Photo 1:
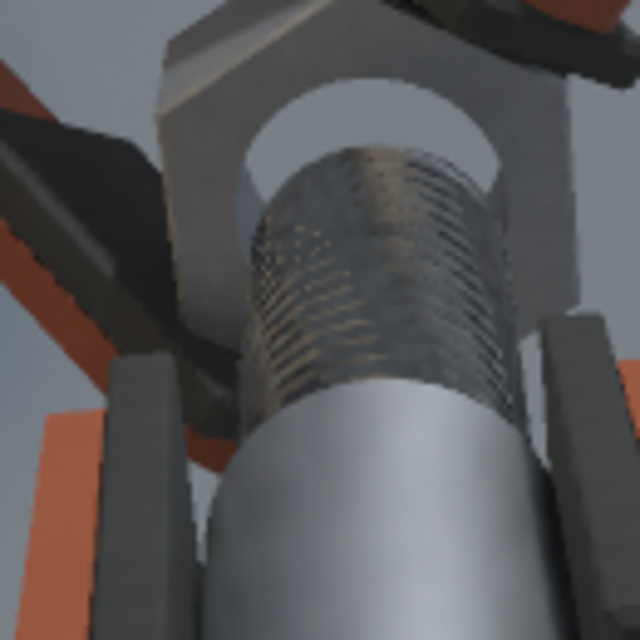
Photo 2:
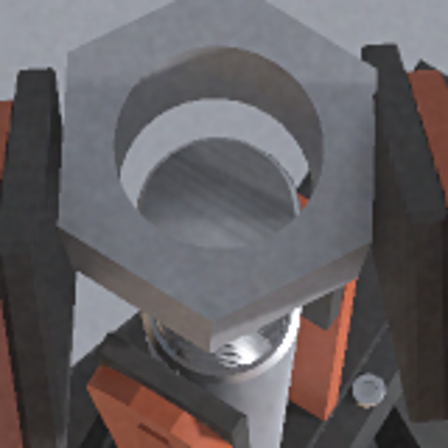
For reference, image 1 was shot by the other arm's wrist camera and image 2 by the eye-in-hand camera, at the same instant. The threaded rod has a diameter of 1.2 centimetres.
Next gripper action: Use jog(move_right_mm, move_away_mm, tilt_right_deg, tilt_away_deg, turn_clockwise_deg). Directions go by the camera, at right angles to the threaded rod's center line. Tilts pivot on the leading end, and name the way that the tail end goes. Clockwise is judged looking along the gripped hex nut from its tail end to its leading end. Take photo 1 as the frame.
jog(0.2, 0.1, -1, 1, 0)
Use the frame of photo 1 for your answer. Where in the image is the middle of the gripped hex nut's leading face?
(371, 211)
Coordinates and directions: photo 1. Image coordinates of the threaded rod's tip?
(378, 263)
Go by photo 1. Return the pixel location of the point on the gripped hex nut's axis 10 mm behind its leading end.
(372, 137)
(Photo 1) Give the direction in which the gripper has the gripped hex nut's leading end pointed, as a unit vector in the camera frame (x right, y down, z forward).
[0.02, 0.53, -0.85]
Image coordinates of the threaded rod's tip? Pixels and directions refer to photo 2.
(217, 214)
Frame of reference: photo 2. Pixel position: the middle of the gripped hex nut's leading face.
(216, 191)
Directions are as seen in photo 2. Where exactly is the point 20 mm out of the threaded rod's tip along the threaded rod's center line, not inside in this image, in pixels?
(214, 127)
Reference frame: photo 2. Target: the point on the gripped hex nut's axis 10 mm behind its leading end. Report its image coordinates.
(219, 147)
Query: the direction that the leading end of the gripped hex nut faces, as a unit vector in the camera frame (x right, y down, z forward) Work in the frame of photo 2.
[-0.08, 0.17, 0.98]
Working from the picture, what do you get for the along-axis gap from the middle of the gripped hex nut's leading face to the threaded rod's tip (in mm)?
6.7
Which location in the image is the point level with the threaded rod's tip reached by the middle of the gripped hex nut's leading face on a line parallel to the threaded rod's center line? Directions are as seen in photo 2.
(217, 217)
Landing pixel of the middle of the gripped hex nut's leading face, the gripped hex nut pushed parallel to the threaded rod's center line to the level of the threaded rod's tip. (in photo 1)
(372, 262)
